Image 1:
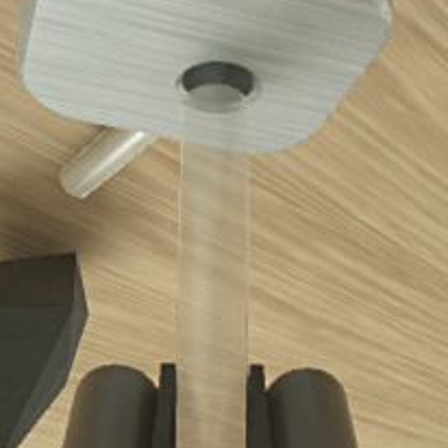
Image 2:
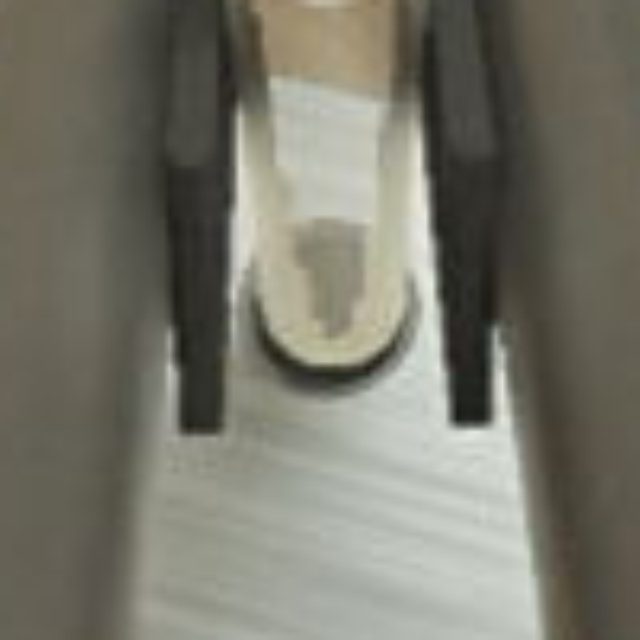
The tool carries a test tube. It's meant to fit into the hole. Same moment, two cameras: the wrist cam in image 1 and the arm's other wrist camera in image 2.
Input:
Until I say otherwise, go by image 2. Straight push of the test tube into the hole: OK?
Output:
Yes. It's lined up and straight, so guide it straight in.
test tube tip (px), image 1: (215, 102)
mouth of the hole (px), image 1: (218, 88)
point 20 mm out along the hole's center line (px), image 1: (217, 218)
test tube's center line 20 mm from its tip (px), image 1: (213, 233)
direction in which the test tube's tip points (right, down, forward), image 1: [0.00, -0.98, 0.21]
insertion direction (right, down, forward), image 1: [0.00, -0.98, 0.21]
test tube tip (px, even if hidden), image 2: (333, 299)
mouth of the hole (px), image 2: (328, 307)
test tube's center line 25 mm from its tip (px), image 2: (330, 184)
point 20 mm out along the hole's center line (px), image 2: (324, 219)
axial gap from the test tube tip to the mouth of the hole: 2.2 mm
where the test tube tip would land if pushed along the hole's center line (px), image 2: (333, 307)
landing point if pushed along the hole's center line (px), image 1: (215, 88)
